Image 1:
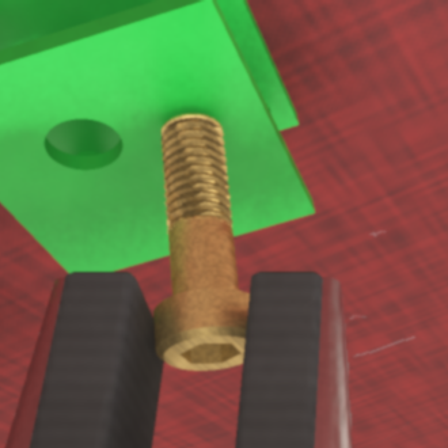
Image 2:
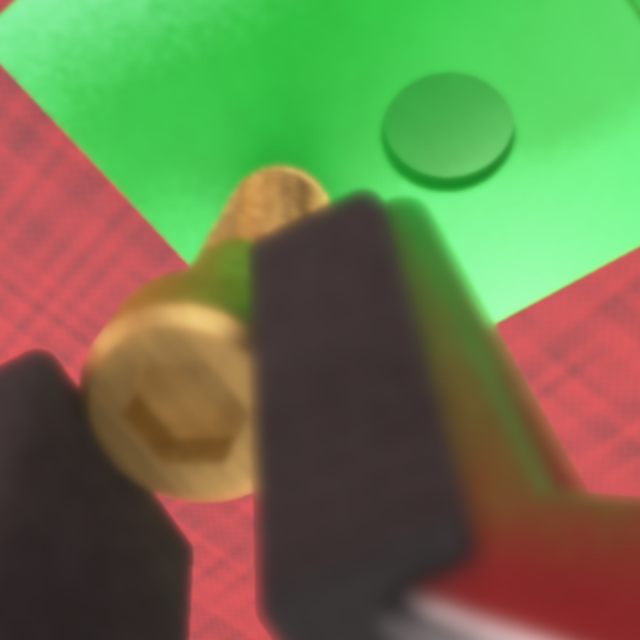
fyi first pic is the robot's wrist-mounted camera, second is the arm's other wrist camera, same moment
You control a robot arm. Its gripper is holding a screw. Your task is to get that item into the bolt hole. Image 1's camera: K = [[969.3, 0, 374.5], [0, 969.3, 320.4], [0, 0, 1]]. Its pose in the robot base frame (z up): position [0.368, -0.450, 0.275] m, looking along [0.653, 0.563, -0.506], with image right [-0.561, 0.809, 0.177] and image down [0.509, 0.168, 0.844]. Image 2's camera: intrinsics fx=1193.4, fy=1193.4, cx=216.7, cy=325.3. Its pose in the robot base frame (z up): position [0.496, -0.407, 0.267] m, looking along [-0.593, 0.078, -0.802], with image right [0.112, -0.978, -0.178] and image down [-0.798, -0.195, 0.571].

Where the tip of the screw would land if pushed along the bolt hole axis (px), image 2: (282, 208)
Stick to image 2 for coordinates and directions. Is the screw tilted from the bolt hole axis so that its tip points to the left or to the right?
Right
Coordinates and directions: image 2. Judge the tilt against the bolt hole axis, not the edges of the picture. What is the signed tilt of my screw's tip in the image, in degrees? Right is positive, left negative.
3°
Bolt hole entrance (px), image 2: (447, 134)
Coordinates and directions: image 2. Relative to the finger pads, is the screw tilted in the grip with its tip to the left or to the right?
Right
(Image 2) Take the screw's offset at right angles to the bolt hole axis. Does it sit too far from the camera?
Yes.
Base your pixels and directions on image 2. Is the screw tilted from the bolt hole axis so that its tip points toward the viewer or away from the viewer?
Away
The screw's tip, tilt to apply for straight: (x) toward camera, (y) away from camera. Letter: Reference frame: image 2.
x
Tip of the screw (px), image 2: (281, 212)
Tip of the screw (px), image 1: (191, 130)
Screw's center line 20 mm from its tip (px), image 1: (204, 271)
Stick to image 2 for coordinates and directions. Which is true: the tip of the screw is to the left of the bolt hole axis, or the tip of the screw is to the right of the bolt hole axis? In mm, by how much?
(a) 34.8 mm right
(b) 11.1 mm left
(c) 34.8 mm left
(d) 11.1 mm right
b
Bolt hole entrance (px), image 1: (83, 145)
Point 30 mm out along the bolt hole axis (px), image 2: (434, 390)
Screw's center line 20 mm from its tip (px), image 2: (226, 327)
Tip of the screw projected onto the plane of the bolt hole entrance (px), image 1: (191, 125)
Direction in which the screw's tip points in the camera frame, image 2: [0.22, -0.44, 0.87]
